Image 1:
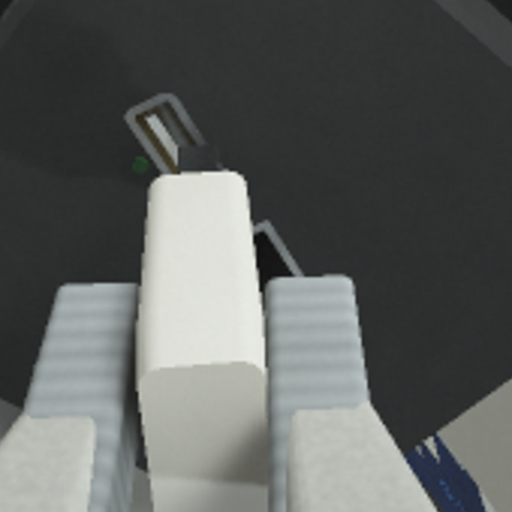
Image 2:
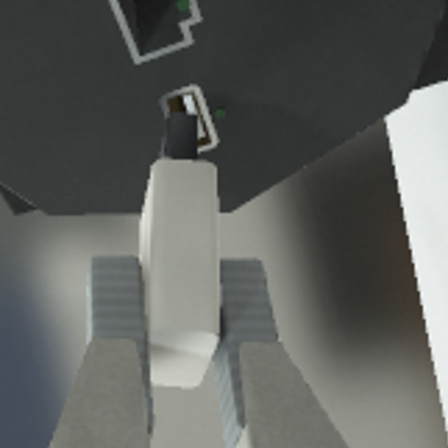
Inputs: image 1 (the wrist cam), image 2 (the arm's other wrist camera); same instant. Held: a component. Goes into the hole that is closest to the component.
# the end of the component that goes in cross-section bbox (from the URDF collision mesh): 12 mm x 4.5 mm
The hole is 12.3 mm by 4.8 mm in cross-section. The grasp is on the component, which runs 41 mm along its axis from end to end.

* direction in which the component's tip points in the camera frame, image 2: [0.09, -0.86, 0.50]
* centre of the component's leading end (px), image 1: (201, 191)
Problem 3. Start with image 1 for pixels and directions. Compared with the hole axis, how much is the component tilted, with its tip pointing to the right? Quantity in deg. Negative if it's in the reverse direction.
-3.0
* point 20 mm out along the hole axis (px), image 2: (202, 205)
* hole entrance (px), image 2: (189, 121)
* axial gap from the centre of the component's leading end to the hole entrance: 7 mm
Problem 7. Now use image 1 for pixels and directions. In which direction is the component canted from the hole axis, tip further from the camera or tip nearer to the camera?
further
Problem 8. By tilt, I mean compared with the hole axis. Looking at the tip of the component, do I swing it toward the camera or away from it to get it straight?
Toward
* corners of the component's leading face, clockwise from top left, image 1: (177, 146), (217, 143), (223, 234), (186, 237)
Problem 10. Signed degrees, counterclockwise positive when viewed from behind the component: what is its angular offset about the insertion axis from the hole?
-25.4
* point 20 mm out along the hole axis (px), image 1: (162, 249)
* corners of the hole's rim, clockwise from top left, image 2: (165, 99), (193, 89), (212, 143), (186, 151)
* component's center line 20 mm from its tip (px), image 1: (203, 288)
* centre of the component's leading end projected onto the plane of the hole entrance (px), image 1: (204, 161)
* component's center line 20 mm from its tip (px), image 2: (176, 236)
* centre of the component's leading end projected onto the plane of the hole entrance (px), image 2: (173, 111)
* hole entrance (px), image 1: (177, 147)
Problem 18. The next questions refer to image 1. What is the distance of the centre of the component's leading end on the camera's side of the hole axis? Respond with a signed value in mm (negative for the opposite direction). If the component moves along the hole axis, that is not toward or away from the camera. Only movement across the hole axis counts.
-1
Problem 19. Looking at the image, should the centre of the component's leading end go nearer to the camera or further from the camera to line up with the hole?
nearer
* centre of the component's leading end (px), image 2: (176, 138)
